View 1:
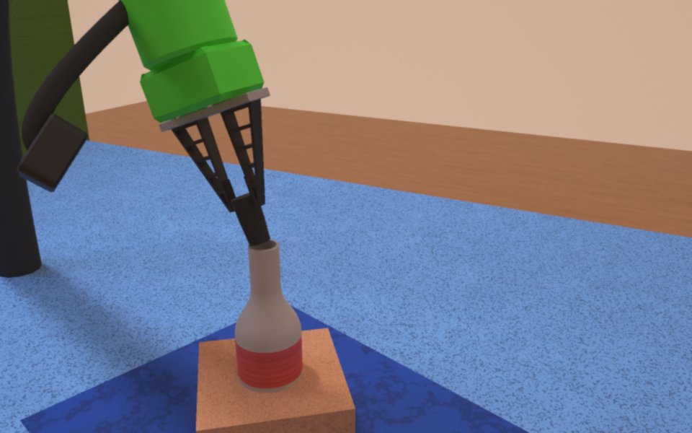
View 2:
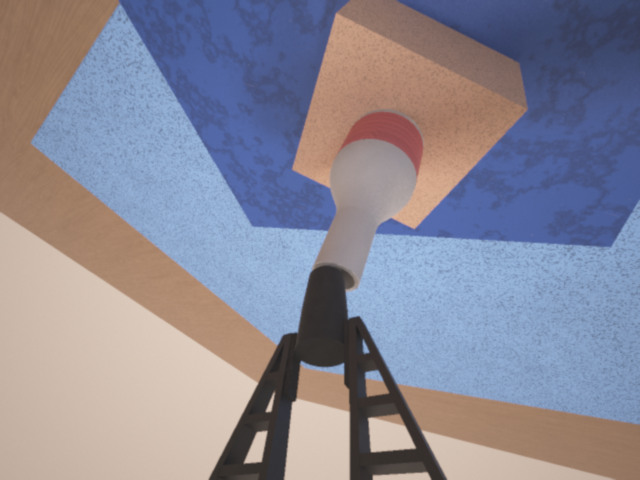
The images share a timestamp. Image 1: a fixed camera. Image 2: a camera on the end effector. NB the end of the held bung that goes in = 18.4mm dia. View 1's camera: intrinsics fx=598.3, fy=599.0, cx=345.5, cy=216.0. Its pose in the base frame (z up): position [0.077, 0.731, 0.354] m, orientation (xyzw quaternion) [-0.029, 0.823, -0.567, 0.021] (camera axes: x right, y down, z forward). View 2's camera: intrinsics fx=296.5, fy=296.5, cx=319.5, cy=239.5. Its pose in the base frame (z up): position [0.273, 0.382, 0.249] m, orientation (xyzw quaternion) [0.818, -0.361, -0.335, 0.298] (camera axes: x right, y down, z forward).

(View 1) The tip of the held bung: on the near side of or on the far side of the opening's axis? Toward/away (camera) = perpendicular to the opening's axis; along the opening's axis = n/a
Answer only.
near side
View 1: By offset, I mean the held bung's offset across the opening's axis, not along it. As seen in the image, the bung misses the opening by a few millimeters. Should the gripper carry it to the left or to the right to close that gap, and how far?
To the right, 2.4 mm
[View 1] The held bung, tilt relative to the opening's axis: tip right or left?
right
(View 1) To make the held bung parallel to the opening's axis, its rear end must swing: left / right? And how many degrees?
right, 16.0°
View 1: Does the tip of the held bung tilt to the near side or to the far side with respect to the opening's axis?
near side
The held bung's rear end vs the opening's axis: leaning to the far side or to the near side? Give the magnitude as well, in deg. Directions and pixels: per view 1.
far side, 11.2°
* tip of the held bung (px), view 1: (260, 242)
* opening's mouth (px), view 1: (263, 244)
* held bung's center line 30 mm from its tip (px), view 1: (246, 203)
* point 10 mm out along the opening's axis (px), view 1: (262, 232)
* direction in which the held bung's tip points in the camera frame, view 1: [0.30, 0.93, 0.20]
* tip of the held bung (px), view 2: (326, 278)
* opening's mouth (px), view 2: (334, 277)
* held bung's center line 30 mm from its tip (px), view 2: (323, 339)
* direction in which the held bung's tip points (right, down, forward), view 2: [0.06, -0.63, 0.77]
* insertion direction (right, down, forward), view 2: [0.33, -0.73, 0.60]
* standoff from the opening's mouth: 3.8 mm
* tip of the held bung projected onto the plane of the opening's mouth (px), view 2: (329, 271)
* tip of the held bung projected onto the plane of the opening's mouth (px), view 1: (260, 246)
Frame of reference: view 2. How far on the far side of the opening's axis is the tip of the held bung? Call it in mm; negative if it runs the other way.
-3.1
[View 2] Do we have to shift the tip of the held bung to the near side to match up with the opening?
no
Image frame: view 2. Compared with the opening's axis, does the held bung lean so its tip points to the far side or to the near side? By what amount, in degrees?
far side, 14.1°
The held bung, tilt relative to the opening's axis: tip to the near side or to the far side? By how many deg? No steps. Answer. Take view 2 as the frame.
far side, 14.1°
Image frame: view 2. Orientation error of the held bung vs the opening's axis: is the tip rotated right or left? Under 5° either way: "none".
left
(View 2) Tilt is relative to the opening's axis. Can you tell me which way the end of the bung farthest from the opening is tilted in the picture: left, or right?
Right
